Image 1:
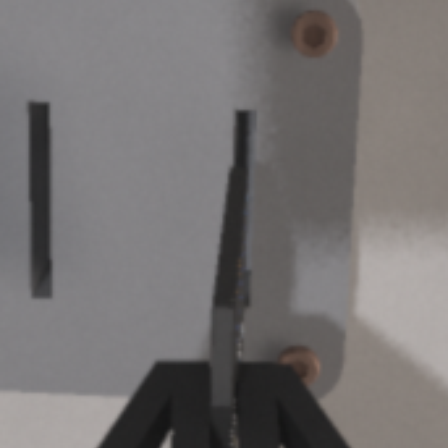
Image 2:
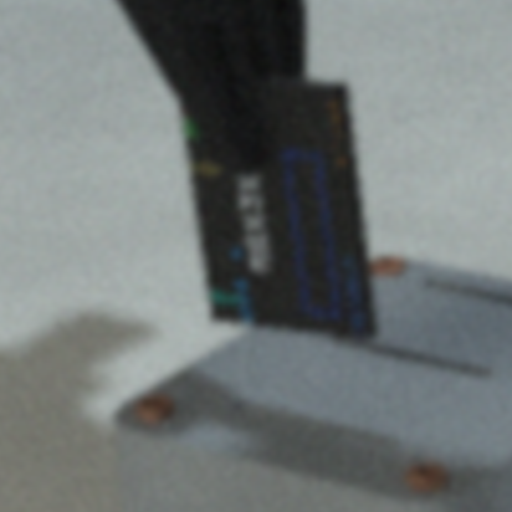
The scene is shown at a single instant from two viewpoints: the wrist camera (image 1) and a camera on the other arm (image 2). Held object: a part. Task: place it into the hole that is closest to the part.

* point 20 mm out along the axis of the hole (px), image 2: [306, 276]
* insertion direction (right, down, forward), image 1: [0.06, -0.33, 0.94]

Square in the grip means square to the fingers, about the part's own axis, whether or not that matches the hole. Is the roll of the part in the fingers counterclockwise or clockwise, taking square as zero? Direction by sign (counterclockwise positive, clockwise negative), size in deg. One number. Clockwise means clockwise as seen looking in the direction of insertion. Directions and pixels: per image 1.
0
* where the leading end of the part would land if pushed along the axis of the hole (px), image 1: [240, 229]
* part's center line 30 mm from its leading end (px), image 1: [221, 411]
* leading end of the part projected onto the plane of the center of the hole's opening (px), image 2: [298, 418]

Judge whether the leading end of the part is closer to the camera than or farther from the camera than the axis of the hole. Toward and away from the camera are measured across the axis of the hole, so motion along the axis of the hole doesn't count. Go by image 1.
farther

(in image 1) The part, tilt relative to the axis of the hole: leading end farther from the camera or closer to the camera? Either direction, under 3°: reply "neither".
closer

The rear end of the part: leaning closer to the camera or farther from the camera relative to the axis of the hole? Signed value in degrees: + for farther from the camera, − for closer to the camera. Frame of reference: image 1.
5
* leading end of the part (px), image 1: [236, 267]
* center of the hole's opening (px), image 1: [242, 211]
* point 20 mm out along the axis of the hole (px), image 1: [234, 272]
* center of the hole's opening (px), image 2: [313, 422]
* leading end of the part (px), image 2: [293, 328]
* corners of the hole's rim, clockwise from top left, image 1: [234, 109], [256, 110], [249, 308], [228, 307]
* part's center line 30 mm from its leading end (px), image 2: [262, 95]
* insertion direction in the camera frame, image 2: [0.00, 0.89, 0.45]

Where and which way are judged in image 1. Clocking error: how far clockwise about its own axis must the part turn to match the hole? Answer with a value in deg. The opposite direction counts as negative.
0

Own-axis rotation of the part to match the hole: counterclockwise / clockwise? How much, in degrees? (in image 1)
0°
